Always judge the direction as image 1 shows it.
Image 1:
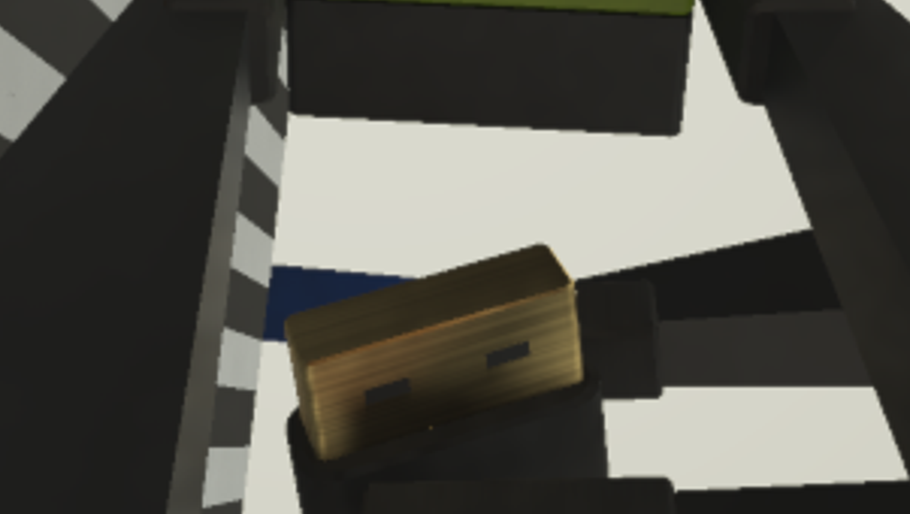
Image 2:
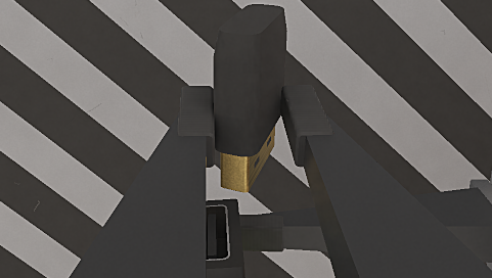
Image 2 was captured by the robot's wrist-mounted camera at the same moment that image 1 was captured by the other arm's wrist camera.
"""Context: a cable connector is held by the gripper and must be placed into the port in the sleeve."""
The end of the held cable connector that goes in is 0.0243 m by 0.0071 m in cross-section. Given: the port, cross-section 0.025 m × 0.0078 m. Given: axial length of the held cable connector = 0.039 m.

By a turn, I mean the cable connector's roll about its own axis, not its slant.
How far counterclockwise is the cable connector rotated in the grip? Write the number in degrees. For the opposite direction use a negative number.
22

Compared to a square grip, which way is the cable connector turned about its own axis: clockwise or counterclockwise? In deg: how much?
22 degrees counterclockwise
